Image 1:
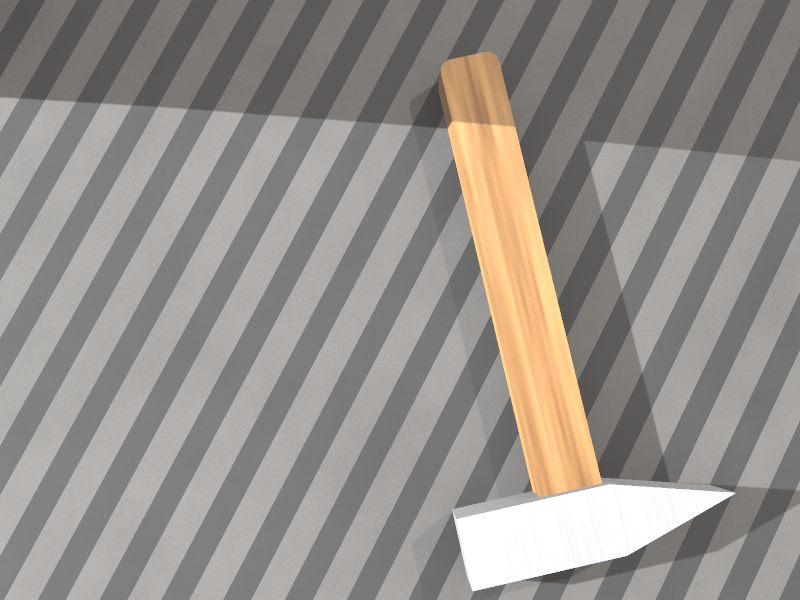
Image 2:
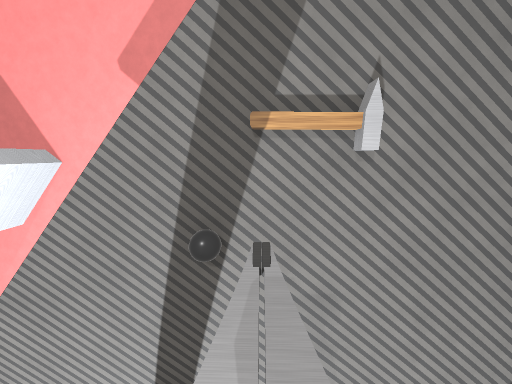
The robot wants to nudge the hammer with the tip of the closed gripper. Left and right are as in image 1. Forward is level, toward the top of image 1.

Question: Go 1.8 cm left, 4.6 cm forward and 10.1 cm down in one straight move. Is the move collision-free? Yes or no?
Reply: Yes
